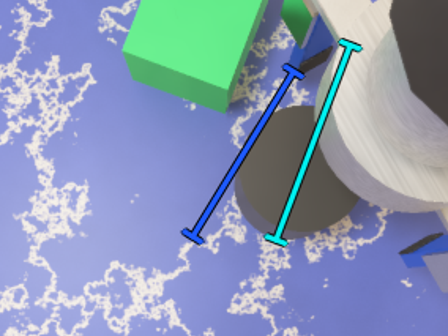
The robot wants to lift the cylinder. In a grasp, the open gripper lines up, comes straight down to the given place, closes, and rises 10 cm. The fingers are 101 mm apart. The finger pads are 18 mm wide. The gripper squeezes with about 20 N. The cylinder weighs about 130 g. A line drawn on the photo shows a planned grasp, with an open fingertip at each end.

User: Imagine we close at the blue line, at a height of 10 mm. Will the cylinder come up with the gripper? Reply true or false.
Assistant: false
